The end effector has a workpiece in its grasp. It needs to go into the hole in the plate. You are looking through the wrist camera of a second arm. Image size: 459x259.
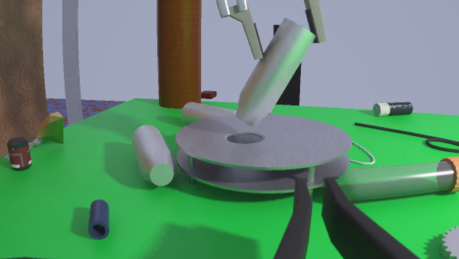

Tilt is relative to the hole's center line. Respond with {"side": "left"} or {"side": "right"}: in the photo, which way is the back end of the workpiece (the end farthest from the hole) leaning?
{"side": "right"}

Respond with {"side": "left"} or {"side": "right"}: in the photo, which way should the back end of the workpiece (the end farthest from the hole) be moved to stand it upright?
{"side": "left"}

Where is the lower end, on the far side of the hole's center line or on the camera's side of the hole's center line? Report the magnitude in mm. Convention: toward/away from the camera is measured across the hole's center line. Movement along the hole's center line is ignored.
Unclear from this view: probably between 4 mm to the camera's side and 9 mm to the far side. I'd look again from closer, or from another side.
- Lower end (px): (245, 120)
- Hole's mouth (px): (244, 137)
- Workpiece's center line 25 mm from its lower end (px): (259, 95)
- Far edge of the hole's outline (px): (244, 132)
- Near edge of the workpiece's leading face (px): (244, 123)
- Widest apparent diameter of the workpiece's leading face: 21 px
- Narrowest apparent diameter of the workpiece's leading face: 5 px
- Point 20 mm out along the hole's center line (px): (244, 114)
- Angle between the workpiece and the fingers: 46 degrees
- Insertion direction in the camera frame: [-0.03, 0.97, 0.24]
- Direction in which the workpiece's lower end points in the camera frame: [-0.51, 0.84, 0.18]
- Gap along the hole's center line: 13 mm
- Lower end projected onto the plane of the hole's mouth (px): (244, 134)
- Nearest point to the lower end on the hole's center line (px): (244, 122)
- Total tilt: 29 degrees
